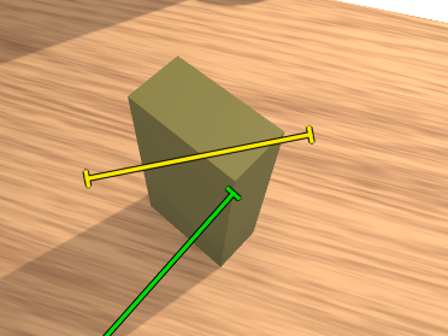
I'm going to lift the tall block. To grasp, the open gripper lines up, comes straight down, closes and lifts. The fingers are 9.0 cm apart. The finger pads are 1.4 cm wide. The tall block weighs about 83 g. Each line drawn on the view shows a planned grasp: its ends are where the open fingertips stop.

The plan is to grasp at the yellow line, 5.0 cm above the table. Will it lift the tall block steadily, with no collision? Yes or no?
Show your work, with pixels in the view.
Open fingertips: (87, 178) and (310, 134)
Way in: clear.
The fingers overlap it by 3.5 cm from their tips.
Width at the pads: 3.6 cm
Once gripped, the pads press on it head-on.
Weight: about 83 g
Center of mass: (202, 177), 0.6 cm horizontally from the middle of where it's gripped
The pads can hold that.
Answer: Yes
